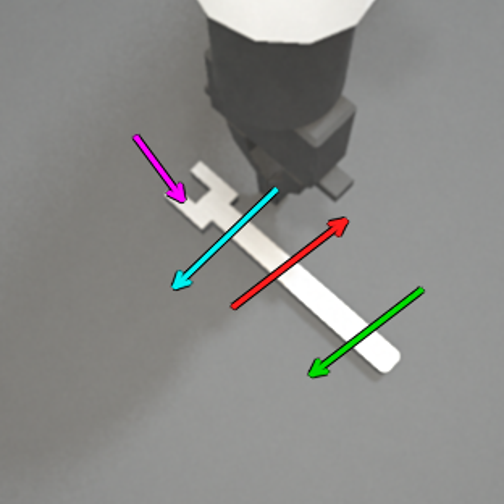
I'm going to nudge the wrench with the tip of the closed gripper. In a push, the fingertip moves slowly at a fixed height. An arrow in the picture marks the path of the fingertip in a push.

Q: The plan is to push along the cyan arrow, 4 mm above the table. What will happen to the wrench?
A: It slides, and turns counterclockwise by about 40° (seen from above).
